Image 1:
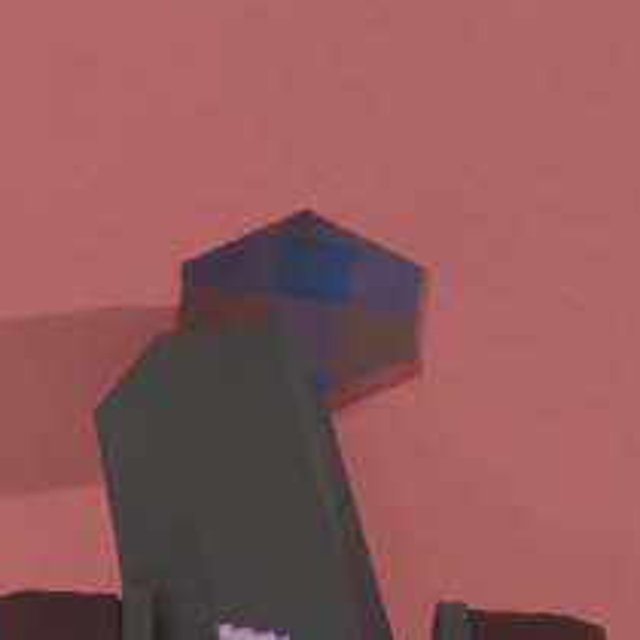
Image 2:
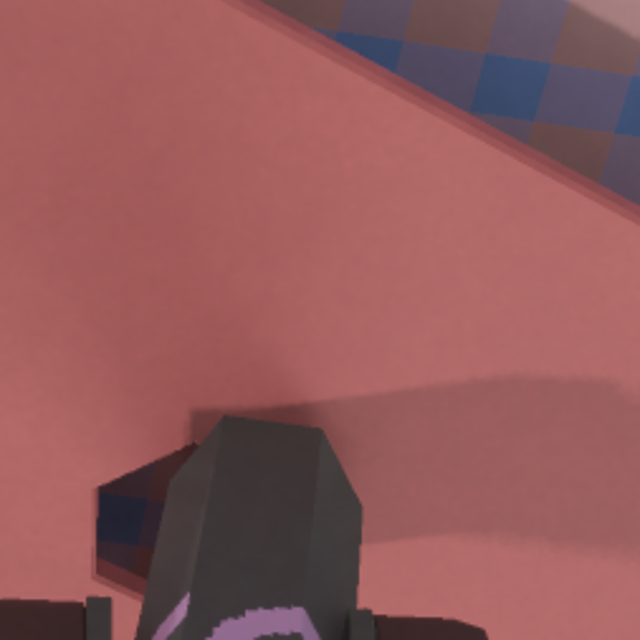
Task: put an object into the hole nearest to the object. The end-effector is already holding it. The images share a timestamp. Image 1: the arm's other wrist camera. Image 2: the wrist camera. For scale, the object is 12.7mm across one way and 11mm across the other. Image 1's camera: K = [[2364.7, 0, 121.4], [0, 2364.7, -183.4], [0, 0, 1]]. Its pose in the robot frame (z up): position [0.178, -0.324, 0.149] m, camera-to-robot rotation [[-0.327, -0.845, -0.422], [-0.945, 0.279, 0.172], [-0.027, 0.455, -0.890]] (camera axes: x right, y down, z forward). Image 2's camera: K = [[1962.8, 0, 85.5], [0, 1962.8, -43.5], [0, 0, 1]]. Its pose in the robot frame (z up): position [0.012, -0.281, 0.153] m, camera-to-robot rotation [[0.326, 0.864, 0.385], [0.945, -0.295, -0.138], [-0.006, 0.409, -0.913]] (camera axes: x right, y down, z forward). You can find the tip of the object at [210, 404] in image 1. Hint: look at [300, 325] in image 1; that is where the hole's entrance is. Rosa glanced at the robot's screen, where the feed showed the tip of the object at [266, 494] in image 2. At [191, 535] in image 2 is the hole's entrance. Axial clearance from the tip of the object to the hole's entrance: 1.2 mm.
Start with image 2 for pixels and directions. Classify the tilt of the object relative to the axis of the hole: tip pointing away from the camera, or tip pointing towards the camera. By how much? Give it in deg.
Away, 7 degrees
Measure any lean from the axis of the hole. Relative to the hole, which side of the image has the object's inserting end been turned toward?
Right
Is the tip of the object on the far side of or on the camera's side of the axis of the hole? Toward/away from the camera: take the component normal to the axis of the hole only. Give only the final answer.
Camera's side
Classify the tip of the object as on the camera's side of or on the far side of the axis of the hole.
Camera's side
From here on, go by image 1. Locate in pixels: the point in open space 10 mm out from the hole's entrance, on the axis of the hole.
[308, 456]
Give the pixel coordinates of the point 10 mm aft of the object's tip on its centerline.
[243, 551]
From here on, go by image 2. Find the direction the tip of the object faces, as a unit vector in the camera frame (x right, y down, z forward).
[0.17, -0.31, 0.94]
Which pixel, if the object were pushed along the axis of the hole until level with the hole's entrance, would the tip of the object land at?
[264, 482]
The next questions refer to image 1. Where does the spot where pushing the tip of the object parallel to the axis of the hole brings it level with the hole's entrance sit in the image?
[209, 388]
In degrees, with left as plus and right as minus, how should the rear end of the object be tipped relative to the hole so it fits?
+9°
